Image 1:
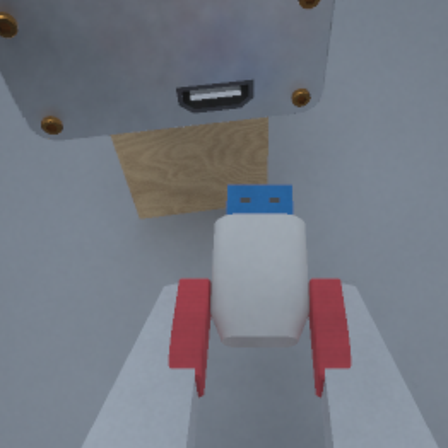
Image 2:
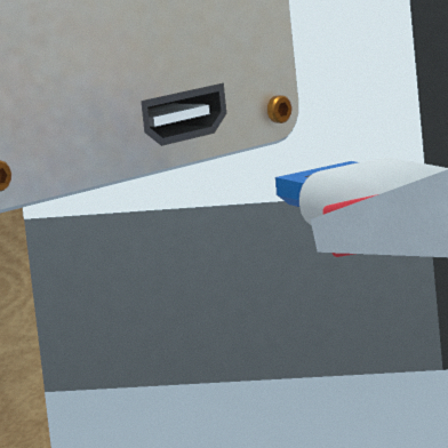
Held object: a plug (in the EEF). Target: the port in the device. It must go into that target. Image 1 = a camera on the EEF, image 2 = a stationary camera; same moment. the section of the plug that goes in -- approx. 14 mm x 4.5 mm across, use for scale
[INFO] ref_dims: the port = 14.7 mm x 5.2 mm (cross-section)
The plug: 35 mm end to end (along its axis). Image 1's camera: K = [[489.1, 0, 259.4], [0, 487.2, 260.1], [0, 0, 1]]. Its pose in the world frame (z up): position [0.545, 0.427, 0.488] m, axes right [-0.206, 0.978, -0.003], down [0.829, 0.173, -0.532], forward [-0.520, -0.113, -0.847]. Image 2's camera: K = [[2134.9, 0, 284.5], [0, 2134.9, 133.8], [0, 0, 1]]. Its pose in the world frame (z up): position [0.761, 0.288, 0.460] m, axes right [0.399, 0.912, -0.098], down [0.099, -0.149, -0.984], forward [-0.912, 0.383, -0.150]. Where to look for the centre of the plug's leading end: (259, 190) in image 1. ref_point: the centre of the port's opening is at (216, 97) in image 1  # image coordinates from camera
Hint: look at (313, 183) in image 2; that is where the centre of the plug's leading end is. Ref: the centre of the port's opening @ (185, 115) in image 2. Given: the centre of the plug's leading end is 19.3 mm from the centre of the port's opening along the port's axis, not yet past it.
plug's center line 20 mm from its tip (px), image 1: (259, 269)
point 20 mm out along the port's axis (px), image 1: (227, 162)
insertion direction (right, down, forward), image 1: [-0.16, -0.84, 0.53]
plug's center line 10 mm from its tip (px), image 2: (354, 192)
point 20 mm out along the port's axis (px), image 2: (277, 120)
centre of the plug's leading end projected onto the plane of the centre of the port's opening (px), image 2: (224, 176)
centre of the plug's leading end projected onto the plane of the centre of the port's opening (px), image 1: (247, 130)

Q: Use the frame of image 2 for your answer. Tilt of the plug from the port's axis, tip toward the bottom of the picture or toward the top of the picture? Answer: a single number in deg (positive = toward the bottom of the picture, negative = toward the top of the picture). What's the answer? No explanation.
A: -4

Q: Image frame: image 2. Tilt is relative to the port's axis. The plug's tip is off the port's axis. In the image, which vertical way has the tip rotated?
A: Up

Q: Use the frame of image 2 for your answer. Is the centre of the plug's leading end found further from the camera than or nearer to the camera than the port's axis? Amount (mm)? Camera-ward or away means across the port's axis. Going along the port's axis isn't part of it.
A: further, 8.9 mm

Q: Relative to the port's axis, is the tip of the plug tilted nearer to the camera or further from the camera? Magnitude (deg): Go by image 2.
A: further, 8°

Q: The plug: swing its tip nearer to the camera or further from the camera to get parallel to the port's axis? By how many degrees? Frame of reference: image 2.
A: nearer, 8°

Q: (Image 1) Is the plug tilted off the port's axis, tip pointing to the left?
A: no

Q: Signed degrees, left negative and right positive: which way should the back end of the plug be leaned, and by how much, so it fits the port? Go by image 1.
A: +9°
